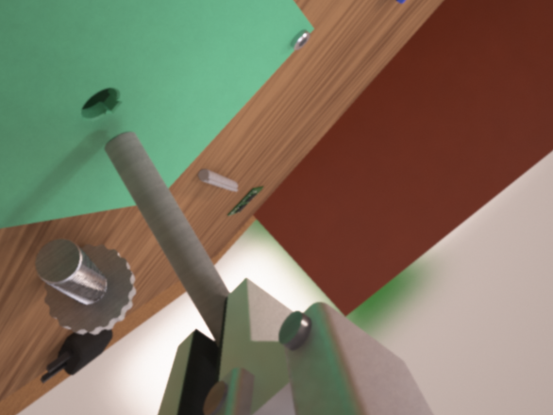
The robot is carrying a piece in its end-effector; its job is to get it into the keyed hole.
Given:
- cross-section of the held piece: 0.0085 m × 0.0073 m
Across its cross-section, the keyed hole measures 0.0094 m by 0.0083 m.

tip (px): x=118, y=139
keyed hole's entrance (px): x=100, y=104
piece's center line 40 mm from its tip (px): x=216, y=306
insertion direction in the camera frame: [-0.67, -0.70, 0.25]

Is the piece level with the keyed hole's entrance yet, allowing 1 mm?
no
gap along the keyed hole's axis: 4 mm
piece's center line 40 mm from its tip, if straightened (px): x=243, y=284
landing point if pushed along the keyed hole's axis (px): x=107, y=126

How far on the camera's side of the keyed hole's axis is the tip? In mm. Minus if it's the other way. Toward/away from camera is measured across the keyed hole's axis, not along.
-9

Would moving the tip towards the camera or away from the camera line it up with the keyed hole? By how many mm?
towards, 9 mm

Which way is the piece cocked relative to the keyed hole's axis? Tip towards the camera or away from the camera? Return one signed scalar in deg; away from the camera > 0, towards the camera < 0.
-6

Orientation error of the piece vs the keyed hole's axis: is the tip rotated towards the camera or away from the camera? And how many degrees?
towards, 6 deg

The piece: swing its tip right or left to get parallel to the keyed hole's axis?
left
